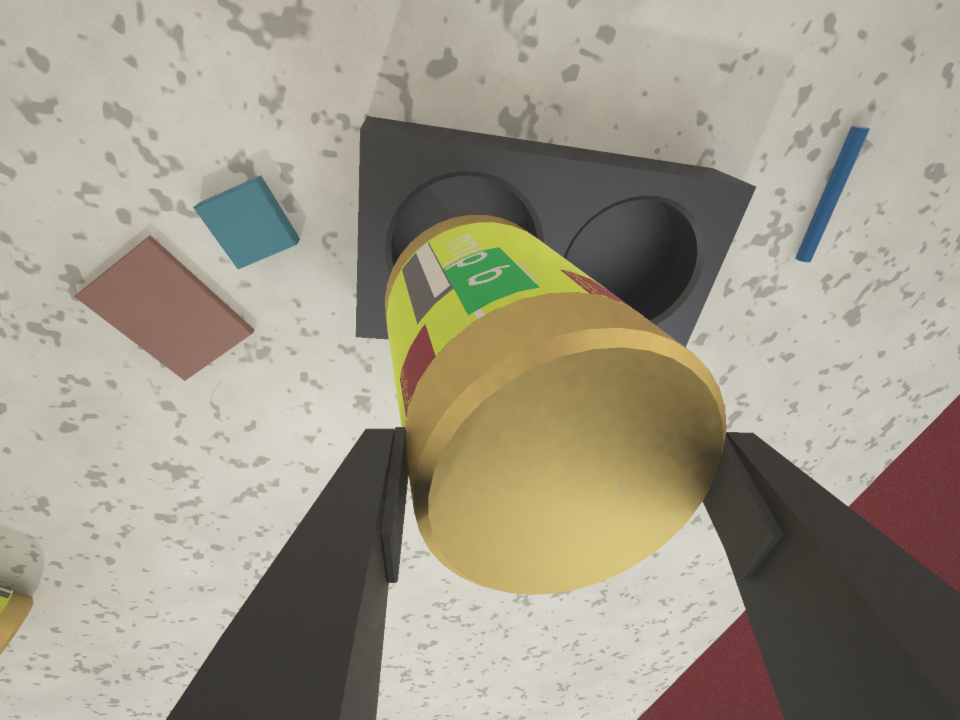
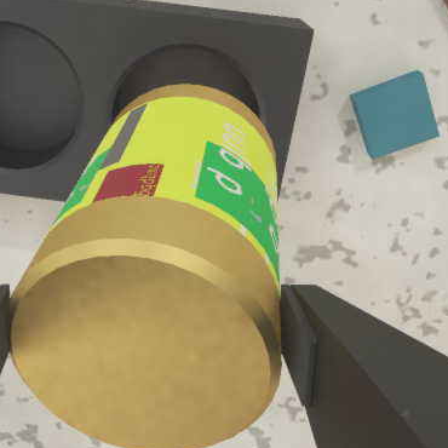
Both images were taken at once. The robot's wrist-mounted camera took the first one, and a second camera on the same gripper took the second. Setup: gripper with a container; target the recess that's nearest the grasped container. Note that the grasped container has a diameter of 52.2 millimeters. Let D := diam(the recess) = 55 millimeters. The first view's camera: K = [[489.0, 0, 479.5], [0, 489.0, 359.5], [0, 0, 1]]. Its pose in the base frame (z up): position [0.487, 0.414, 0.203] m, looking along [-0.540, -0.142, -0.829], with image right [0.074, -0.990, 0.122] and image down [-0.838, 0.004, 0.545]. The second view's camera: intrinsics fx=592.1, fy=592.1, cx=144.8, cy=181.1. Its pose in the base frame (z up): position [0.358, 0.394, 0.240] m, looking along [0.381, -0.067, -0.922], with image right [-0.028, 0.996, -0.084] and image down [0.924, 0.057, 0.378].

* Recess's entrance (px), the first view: [466, 254]
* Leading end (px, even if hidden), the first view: [472, 301]
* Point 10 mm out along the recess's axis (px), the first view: [468, 264]
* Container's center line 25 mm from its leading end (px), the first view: [492, 335]
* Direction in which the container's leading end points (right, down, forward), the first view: [-0.22, -0.45, 0.87]
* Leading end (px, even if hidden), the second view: [188, 164]
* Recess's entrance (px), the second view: [184, 124]
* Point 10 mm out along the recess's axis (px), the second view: [184, 133]
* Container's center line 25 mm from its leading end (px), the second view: [177, 205]
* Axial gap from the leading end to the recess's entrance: 39.9 mm
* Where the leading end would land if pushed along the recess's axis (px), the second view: [190, 125]
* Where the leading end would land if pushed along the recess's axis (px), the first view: [460, 253]

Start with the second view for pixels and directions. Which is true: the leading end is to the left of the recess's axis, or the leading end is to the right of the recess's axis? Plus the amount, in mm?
2.1 mm right

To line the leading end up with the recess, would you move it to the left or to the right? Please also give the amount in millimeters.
2.1 mm left

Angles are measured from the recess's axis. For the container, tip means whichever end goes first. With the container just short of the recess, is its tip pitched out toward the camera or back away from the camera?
Out toward the camera

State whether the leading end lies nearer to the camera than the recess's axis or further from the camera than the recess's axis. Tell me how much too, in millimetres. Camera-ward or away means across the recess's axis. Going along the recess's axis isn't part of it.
0.2 mm further

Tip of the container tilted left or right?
Right

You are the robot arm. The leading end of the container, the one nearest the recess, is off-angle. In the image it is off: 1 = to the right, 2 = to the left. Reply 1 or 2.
1
